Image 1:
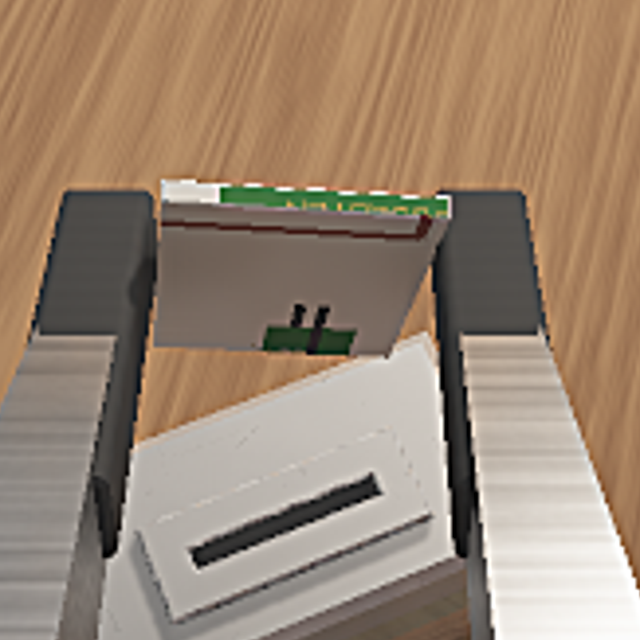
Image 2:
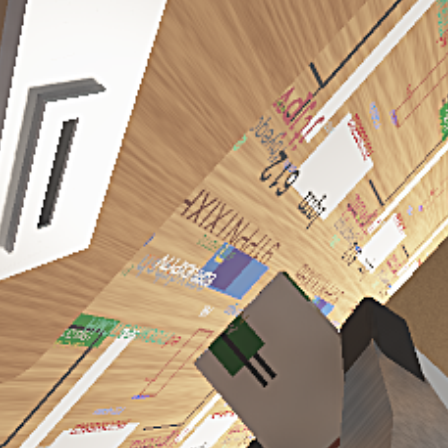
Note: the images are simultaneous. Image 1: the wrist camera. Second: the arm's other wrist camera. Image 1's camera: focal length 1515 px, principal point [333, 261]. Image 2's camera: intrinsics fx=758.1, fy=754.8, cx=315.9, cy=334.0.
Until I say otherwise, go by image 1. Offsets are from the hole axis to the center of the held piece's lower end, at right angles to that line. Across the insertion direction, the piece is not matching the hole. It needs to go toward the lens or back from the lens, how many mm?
Toward the lens, 7 mm.
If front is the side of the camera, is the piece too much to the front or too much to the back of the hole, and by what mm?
Too much to the back, 7 mm.
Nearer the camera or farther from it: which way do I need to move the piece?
Nearer the camera.
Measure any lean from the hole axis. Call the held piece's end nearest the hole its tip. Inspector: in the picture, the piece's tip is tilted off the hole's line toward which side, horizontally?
Left
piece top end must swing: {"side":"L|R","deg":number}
{"side":"L","deg":5}
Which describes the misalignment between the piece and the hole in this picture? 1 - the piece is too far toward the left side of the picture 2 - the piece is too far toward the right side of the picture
1
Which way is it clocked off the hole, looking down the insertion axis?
Clockwise
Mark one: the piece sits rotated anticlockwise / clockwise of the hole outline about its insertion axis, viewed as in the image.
clockwise
